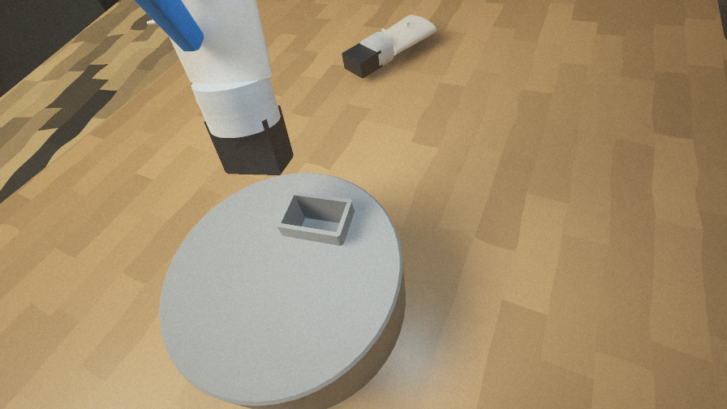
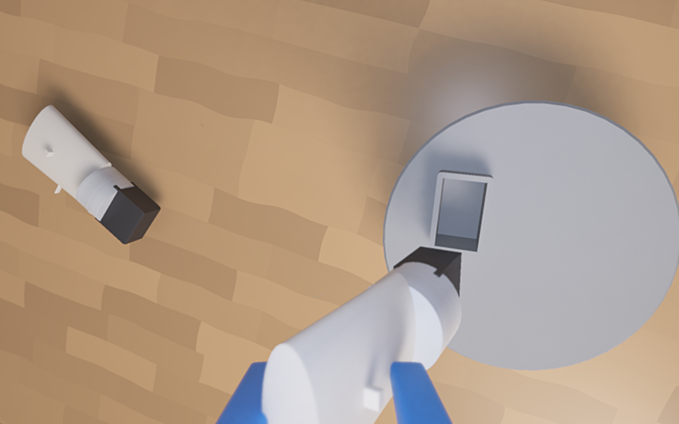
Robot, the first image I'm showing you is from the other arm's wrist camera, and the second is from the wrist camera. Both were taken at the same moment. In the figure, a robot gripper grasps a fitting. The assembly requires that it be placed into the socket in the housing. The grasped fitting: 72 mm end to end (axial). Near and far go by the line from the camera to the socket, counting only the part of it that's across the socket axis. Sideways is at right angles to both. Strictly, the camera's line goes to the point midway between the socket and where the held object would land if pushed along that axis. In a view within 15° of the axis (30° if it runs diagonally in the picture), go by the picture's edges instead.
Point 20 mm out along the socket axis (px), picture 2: x=459, y=229
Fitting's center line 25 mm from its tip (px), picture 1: x=237, y=99
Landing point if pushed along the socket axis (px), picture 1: x=280, y=201
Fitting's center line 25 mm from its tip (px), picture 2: x=407, y=317
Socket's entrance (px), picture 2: x=460, y=215
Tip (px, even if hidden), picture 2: x=440, y=282
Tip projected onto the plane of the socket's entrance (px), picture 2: x=444, y=260
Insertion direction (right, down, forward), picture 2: [0.26, -0.21, 0.94]
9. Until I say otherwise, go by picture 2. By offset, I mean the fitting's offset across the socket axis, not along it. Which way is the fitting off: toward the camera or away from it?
Away from the camera, 16.4 mm.
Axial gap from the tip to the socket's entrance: 0.0217 m
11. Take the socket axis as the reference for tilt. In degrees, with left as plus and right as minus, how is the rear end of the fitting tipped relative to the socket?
+15°
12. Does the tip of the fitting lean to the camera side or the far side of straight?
It leans to the camera side, by 3°.
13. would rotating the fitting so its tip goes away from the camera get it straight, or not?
yes
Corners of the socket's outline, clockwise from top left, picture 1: x=294, y=195, x=346, y=202, x=336, y=232, x=280, y=223
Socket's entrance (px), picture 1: x=314, y=212
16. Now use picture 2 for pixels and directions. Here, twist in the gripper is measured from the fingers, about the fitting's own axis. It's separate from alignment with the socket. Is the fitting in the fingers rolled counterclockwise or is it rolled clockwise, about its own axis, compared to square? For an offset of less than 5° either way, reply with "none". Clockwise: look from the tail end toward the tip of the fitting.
none
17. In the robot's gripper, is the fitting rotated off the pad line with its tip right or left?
Right
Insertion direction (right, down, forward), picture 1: [0.13, 0.59, 0.80]
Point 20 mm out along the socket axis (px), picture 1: x=299, y=180
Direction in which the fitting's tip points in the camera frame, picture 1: [0.11, 0.78, 0.61]
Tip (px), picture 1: x=260, y=165
